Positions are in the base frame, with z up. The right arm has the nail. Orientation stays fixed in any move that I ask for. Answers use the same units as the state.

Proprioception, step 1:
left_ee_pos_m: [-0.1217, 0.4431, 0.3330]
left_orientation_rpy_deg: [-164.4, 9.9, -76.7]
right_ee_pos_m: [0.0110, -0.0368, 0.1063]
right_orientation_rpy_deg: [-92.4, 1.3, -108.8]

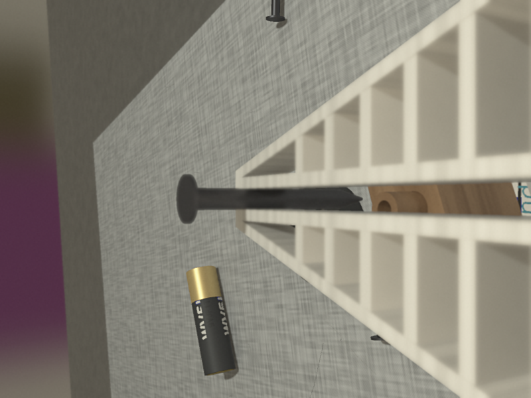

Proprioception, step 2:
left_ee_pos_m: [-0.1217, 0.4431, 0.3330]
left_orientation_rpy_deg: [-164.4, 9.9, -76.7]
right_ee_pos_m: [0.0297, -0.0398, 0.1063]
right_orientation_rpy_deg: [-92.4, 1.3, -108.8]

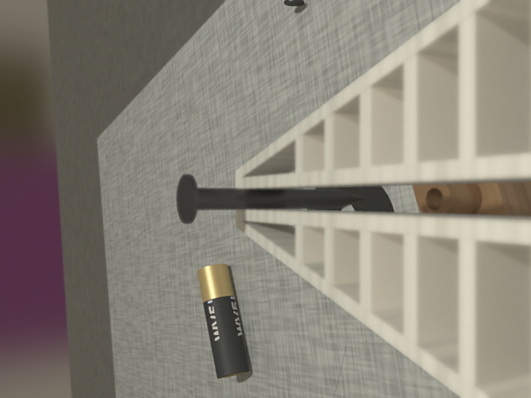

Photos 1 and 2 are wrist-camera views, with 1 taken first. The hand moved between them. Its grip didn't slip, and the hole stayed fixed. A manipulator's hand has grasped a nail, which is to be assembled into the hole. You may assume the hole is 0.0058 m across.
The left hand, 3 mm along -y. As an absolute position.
[-0.1217, 0.4401, 0.3330]
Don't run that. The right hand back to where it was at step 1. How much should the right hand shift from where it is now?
[-0.0187, 0.0030, 0.0000]
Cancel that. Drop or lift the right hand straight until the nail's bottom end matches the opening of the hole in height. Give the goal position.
[0.0297, -0.0398, 0.0894]
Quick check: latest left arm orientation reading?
[-164.4, 9.9, -76.7]
